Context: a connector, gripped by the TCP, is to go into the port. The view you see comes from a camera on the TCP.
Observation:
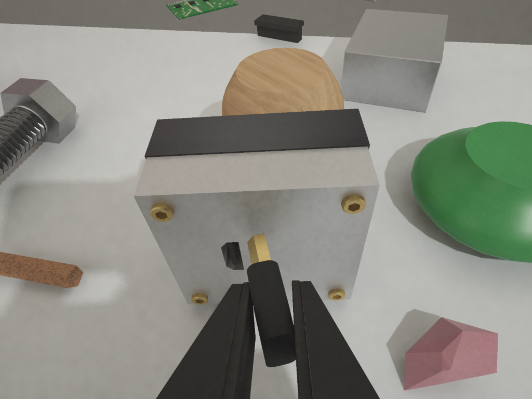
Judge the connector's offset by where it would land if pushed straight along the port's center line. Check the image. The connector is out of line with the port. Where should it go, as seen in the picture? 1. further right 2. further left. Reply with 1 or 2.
2

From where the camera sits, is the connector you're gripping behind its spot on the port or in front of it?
In front

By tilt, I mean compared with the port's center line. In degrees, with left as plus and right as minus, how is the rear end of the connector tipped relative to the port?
-11.1°

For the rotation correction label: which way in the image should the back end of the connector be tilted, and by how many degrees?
Left, 11.1°
